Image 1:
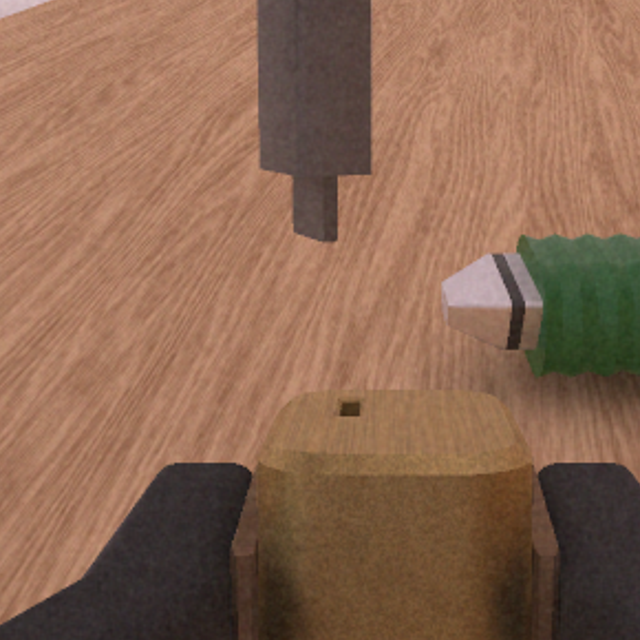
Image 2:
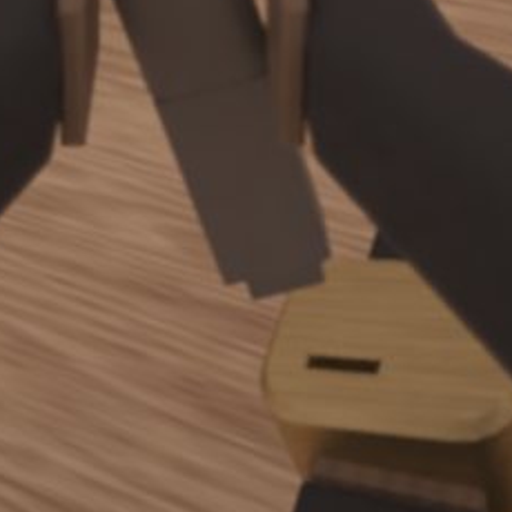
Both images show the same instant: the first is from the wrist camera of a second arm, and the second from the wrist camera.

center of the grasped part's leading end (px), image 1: [314, 237]
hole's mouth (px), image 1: [350, 406]
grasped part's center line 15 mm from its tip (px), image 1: [312, 60]
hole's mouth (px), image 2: [341, 361]
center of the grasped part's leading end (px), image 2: [288, 287]
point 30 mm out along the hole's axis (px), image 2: [247, 149]
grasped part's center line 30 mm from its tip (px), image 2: [204, 54]
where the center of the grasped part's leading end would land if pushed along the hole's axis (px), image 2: [333, 387]
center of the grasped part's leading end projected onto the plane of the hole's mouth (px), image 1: [315, 406]
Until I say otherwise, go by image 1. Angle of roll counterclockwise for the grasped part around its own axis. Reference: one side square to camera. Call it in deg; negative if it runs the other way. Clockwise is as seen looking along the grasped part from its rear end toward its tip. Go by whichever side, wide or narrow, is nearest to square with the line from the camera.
20
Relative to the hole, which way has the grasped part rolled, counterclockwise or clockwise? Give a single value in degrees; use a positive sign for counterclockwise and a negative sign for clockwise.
24
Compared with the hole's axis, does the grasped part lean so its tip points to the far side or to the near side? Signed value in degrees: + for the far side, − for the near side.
4
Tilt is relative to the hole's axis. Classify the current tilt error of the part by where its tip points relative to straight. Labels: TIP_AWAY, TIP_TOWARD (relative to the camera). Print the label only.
TIP_AWAY
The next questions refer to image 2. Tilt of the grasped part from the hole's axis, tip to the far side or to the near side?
far side
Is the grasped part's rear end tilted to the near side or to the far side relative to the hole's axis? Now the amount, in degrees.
near side, 3°
